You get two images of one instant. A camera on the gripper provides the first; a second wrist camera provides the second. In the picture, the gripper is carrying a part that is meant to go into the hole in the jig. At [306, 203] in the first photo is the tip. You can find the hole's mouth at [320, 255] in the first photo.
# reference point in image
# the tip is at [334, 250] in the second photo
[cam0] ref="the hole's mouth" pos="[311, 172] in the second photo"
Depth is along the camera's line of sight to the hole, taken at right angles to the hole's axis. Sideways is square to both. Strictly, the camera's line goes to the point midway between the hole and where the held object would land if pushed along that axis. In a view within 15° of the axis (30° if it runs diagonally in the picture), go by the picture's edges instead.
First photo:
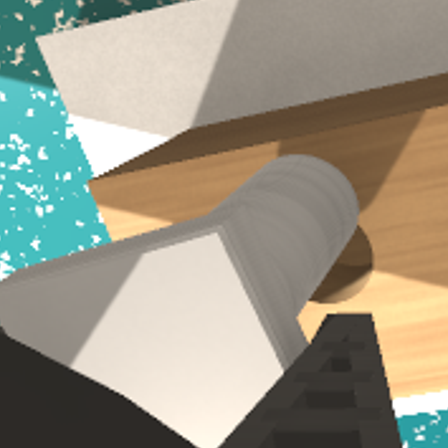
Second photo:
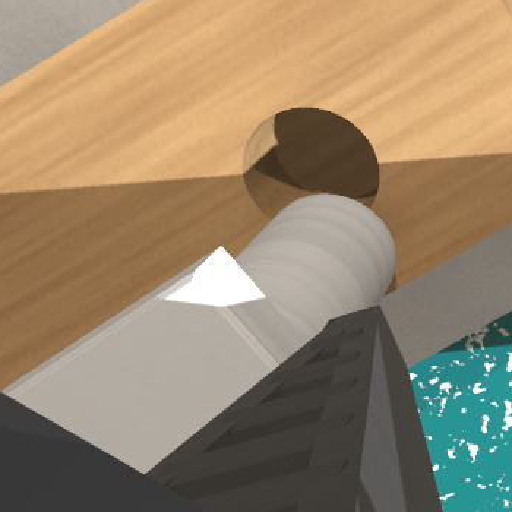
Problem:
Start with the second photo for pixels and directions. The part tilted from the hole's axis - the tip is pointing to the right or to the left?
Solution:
right
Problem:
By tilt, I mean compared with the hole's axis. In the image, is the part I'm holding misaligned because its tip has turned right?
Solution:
Yes
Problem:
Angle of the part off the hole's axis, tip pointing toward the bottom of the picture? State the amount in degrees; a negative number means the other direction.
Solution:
-1
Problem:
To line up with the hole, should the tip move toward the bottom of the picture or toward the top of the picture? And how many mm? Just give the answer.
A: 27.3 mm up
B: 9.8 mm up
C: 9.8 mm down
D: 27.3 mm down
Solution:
B
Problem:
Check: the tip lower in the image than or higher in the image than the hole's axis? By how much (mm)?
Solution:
lower, 9.8 mm
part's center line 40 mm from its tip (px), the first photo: [189, 335]
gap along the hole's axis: 3.3 mm
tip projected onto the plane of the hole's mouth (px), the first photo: [314, 196]
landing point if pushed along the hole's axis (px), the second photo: [340, 241]
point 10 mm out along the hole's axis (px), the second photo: [292, 196]
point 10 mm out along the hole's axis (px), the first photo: [295, 282]
